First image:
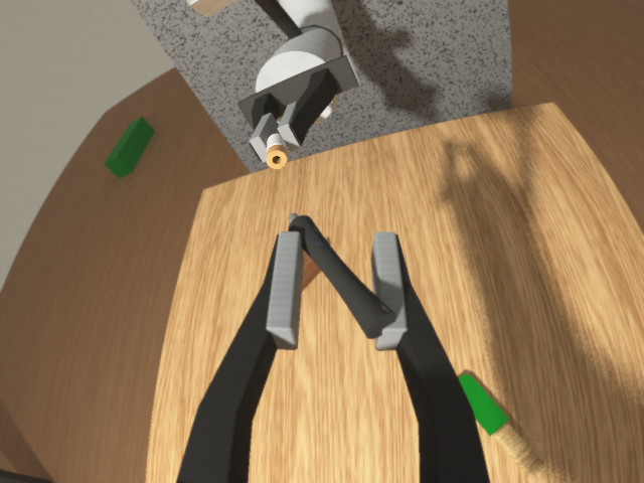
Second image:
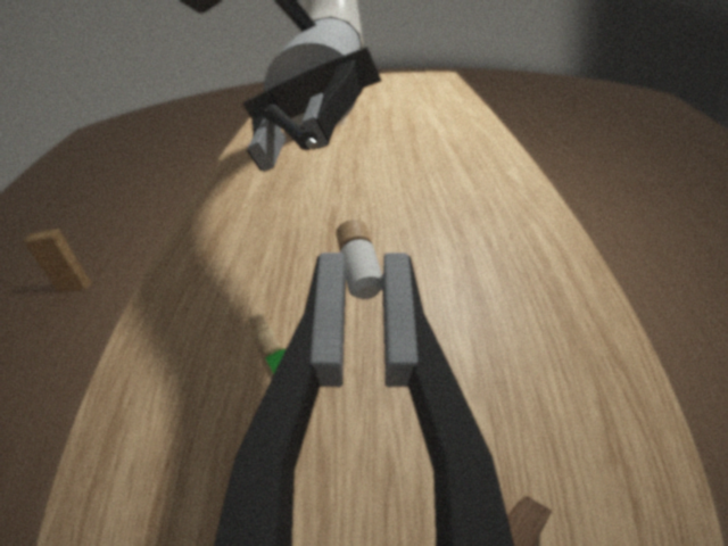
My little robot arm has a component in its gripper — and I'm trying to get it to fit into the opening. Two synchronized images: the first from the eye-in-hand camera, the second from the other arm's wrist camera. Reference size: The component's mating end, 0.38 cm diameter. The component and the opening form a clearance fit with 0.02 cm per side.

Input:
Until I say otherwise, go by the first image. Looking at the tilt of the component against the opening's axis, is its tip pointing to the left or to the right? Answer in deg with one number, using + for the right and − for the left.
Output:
-20.9

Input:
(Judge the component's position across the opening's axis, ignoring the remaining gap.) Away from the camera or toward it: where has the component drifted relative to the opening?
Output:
Toward it

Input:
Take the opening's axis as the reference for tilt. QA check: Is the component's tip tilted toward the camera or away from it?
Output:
The tip is tilted 2.2° away from the camera.

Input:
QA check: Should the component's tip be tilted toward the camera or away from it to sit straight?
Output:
The tip should be tilted 2.2° toward the camera.

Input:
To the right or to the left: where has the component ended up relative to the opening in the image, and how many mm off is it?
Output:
To the right, 5.2 mm

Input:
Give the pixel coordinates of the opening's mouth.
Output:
[276, 160]

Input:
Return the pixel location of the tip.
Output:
[292, 217]

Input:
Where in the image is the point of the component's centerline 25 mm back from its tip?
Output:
[327, 260]

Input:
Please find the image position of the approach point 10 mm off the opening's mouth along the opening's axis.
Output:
[277, 170]

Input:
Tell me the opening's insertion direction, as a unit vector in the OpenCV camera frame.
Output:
[-0.12, -0.64, 0.76]

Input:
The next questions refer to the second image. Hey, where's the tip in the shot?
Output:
[314, 146]

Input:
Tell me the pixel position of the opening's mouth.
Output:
[351, 230]

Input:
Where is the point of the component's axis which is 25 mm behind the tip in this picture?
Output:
[291, 127]

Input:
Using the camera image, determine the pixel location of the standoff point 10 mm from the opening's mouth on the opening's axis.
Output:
[345, 208]

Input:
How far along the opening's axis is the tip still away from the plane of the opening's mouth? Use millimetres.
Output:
50.1 mm

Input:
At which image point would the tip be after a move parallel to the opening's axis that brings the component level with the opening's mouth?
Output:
[333, 233]

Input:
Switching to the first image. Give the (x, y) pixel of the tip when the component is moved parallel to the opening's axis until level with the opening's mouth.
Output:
[287, 155]
